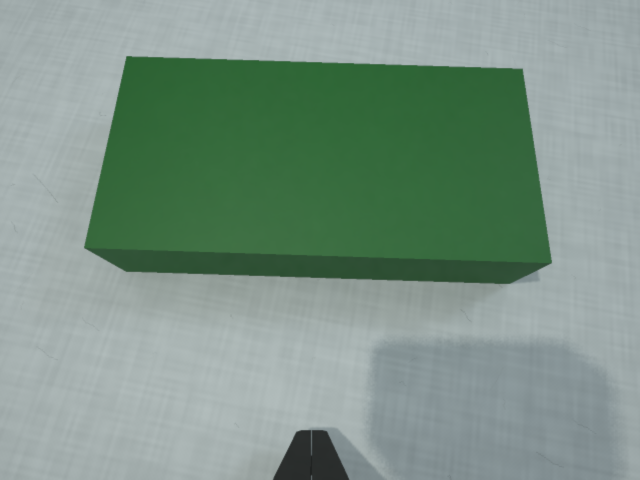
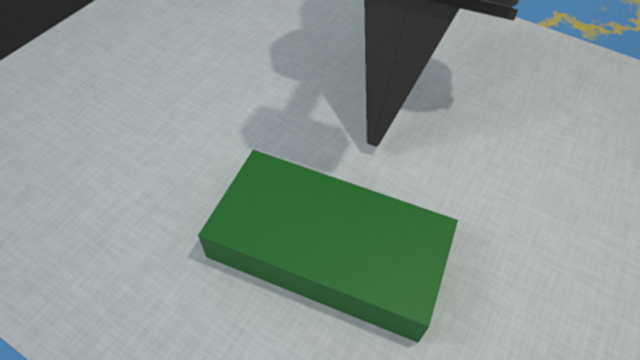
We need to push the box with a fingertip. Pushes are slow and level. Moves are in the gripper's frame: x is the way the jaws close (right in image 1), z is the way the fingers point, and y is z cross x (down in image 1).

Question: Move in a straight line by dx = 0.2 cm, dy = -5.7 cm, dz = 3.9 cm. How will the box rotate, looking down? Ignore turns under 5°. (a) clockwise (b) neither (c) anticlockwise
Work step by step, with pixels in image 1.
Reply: The push goes from (311, 438) to (319, 206).
In image 1, it goes mostly up.
The center of mass is at (320, 171). Projected to the push's height, it's at (320, 177).
The push's line passes through the center of mass.
Pushing up, through the center of mass, slides it with almost no turn.
Answer: b
